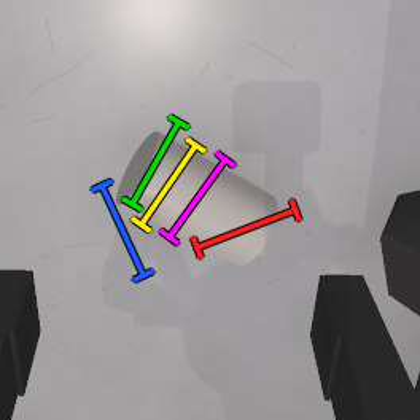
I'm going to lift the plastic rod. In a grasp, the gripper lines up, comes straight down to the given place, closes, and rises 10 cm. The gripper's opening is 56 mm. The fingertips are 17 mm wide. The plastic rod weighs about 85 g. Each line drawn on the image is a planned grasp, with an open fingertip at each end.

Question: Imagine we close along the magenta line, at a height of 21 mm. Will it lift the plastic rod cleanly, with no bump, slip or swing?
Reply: Yes
